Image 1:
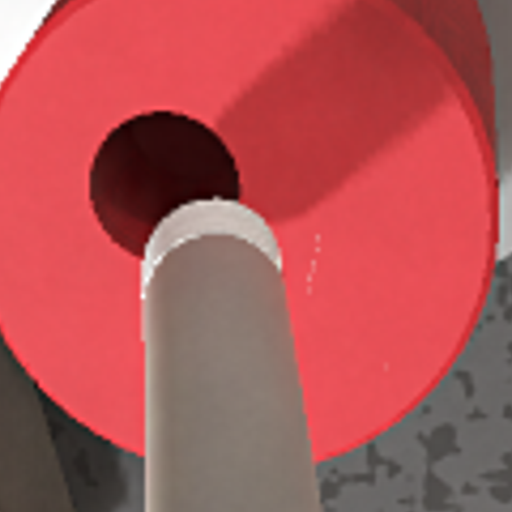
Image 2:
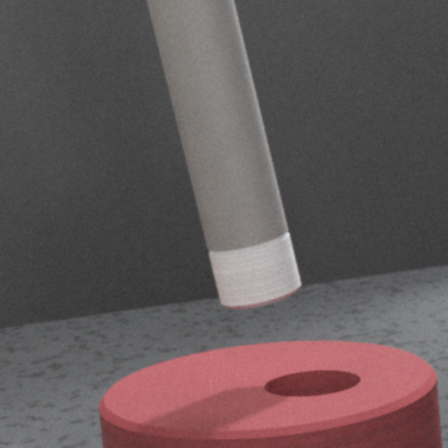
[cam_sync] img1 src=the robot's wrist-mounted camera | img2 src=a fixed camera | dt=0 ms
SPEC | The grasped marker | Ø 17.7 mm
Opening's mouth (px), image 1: (164, 189)
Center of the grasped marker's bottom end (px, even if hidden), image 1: (211, 264)
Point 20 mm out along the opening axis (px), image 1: (144, 242)
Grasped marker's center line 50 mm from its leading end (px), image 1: (226, 438)
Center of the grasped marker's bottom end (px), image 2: (261, 297)
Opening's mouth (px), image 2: (312, 383)
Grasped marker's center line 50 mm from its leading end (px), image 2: (207, 71)
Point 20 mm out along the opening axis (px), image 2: (303, 292)
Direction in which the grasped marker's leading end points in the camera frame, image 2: [0.23, 0.97, 0.12]
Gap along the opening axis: 19.4 mm
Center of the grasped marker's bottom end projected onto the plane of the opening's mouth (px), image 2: (270, 385)
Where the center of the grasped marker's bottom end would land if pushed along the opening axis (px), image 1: (227, 211)
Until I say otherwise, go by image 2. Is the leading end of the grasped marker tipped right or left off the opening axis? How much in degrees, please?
Right, 8°
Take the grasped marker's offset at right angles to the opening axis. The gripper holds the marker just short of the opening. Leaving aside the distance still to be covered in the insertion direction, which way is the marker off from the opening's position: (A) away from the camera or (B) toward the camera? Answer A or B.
A
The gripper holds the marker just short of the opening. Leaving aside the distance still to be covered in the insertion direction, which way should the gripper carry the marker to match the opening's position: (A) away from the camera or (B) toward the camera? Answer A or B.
B
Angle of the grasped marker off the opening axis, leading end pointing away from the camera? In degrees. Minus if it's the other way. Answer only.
1
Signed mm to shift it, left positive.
-9.0 mm
